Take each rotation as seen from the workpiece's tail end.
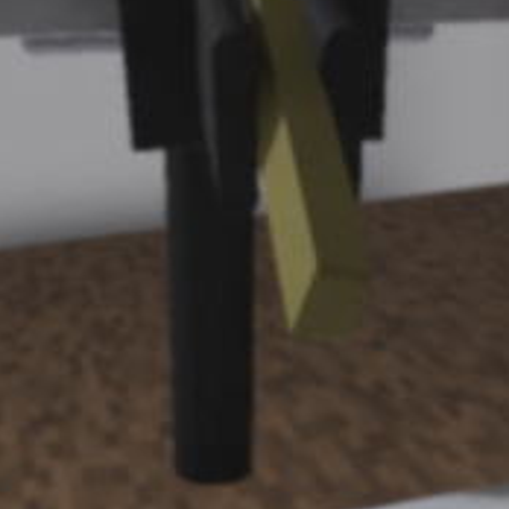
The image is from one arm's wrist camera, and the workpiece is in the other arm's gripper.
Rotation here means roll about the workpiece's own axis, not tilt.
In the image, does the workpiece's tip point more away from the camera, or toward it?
toward
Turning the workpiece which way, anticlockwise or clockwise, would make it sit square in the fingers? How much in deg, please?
15° clockwise
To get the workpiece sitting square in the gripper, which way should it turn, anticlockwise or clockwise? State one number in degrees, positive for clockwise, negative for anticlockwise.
+15
